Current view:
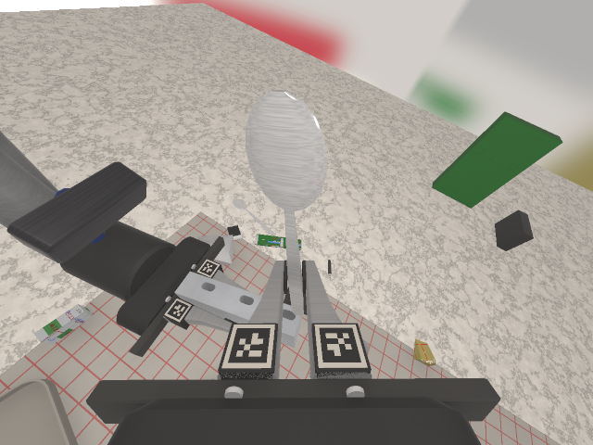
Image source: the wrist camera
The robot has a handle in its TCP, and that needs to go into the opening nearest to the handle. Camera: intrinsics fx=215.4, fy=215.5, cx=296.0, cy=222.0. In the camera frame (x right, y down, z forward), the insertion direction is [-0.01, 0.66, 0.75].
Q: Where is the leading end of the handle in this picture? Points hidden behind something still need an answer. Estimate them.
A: [298, 314]

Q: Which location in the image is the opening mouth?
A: [288, 314]

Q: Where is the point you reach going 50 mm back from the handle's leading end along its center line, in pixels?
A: [295, 279]

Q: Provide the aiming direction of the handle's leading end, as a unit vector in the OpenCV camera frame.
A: [0.04, 0.70, 0.71]

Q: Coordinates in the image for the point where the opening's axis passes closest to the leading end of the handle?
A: [287, 310]

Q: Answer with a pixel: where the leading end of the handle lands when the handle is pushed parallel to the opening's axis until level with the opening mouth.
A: [297, 318]

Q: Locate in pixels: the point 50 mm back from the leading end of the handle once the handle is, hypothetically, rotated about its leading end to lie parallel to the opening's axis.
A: [299, 284]

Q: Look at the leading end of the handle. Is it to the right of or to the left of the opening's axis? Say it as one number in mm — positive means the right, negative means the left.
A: +7.5

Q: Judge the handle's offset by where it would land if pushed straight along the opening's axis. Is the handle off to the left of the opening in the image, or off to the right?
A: It's off to the right.

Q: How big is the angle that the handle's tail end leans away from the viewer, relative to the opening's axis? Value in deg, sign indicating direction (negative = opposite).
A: +3

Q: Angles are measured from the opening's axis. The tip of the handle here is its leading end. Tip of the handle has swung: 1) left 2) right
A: 2

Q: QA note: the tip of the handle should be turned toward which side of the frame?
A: Left

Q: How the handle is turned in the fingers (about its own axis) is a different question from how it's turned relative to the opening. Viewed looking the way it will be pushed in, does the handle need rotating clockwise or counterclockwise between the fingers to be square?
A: counterclockwise

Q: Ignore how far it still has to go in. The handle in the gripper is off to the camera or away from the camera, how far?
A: To the camera, 3.0 mm.

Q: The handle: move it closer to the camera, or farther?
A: Farther
